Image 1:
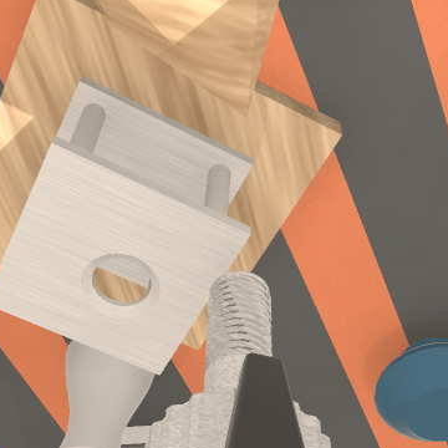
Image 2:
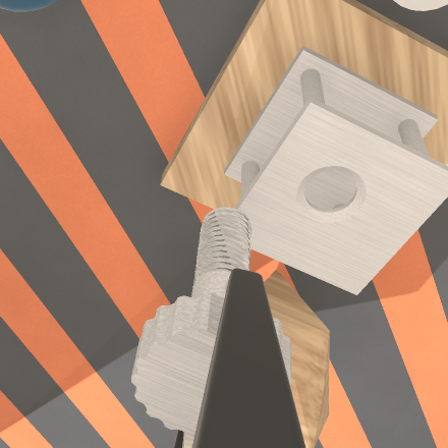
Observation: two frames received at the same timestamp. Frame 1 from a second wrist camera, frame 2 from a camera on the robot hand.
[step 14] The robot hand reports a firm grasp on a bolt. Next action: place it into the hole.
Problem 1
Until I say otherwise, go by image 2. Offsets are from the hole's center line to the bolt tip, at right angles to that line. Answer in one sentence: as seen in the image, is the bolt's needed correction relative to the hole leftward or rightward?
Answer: Its needed correction is rightward.
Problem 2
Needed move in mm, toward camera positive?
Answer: 2.1 mm
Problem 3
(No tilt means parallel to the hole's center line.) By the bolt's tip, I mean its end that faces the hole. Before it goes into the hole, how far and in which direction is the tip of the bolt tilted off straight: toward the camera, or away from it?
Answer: 1.6° away from the camera
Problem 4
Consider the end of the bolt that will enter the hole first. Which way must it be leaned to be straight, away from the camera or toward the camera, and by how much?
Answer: Toward the camera, 1.6°
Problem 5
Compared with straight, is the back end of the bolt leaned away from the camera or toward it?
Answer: Toward the camera
